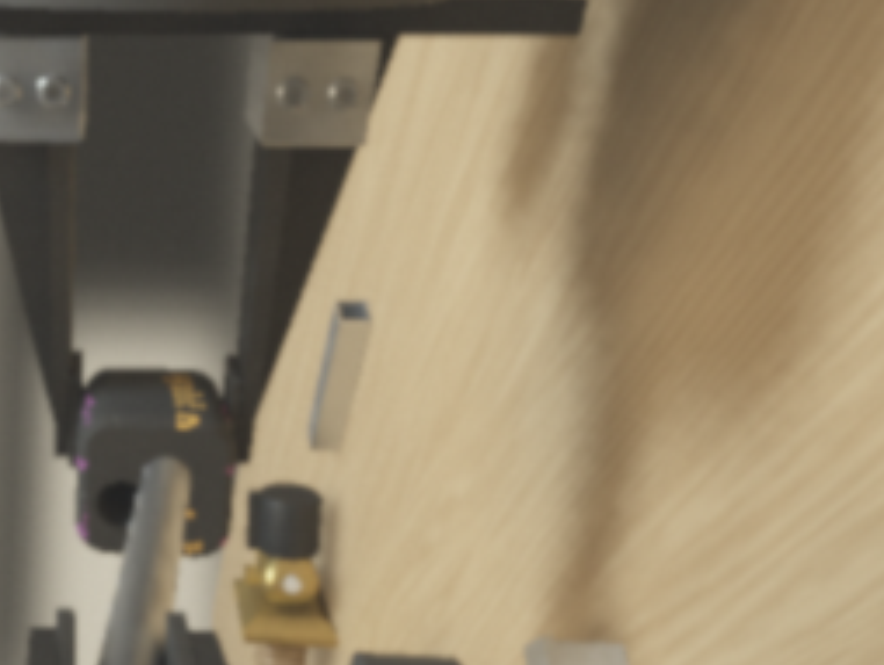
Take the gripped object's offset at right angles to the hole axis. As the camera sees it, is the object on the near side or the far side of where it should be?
the near side

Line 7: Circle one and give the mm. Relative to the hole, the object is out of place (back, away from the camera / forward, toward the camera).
Forward, toward the camera, 9.0 mm

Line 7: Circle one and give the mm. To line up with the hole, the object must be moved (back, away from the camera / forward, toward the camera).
Back, away from the camera, 9.0 mm

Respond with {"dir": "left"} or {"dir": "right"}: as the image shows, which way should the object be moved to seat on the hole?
{"dir": "left"}

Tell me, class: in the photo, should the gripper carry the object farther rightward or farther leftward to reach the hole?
It should carry it farther leftward.

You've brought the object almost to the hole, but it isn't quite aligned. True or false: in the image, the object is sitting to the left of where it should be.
False

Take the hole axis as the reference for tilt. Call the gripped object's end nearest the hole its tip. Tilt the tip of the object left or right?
Left

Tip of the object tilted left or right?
Right
